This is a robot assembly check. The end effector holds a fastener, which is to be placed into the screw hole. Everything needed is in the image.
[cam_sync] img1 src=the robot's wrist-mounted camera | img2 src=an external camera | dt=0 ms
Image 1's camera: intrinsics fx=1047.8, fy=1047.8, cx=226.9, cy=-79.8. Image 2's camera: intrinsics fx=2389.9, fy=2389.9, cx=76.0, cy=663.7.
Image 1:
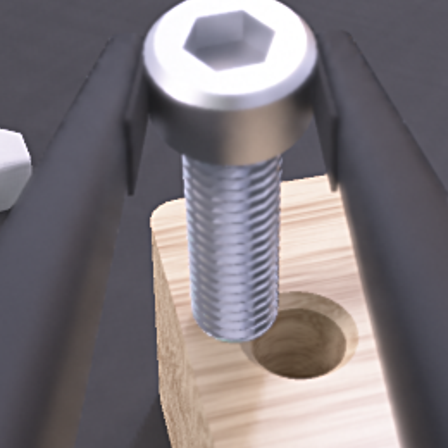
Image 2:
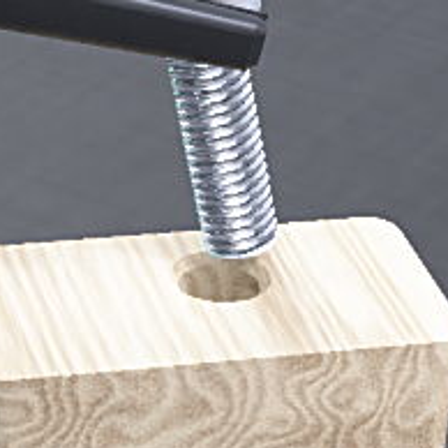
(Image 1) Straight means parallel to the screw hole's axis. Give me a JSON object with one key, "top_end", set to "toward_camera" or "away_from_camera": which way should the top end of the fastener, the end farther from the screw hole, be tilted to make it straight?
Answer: {"top_end": "away_from_camera"}
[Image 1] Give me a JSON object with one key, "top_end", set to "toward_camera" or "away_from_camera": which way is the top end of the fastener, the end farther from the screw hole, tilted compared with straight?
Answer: {"top_end": "toward_camera"}
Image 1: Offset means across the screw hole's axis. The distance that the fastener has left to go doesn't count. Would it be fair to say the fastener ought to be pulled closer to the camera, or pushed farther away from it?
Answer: pulled
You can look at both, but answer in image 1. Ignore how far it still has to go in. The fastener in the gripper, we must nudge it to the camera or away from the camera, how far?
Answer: To the camera, 3.3 mm.
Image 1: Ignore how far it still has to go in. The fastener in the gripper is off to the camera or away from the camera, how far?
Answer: Away from the camera, 3.3 mm.
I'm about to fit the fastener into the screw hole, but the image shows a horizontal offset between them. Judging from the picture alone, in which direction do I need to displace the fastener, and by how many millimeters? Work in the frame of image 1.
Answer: Right, 8.4 mm.
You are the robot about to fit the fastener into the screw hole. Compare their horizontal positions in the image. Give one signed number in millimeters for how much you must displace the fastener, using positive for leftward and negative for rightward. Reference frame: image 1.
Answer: -8.4 mm
